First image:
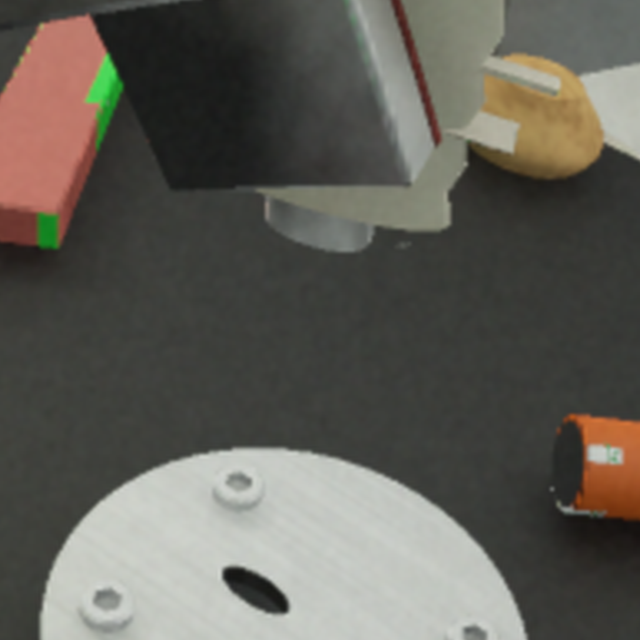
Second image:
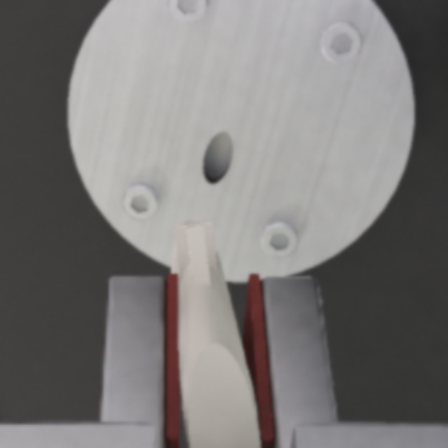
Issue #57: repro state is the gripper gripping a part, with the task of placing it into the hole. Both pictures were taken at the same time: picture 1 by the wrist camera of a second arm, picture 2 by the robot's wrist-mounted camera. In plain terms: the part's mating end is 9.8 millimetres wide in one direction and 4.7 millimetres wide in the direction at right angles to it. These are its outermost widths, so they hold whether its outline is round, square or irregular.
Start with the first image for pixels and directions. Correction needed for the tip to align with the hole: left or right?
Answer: Right

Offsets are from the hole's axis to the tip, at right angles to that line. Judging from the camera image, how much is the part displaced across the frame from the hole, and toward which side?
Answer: 1.1 mm toward the left

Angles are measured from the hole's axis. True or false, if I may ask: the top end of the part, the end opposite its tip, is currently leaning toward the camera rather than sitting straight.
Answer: True

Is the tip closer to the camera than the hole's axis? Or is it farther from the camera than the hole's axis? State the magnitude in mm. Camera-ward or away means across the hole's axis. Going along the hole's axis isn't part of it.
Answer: 1.9 mm closer

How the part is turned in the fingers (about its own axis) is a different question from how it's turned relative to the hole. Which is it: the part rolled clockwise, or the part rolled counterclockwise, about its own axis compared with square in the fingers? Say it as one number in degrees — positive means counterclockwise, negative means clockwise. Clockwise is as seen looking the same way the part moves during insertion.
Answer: 7

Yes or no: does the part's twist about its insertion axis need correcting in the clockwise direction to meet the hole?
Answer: Yes

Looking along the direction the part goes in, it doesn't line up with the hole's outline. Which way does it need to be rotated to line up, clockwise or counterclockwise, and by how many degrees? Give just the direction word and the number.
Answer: clockwise 21

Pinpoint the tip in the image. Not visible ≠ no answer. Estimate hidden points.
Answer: x=317, y=230

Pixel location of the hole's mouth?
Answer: x=255, y=589

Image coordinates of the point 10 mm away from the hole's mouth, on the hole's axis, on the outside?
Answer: x=267, y=537

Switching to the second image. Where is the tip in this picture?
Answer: x=198, y=289

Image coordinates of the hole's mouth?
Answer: x=217, y=158

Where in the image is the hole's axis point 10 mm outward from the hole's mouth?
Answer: x=212, y=175

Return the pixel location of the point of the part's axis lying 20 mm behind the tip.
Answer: x=210, y=362

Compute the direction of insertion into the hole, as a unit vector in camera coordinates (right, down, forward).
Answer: [0.14, -0.41, 0.90]

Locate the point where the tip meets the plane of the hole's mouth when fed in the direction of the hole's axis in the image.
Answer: x=229, y=161

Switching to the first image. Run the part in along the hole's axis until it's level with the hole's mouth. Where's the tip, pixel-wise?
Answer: x=244, y=599
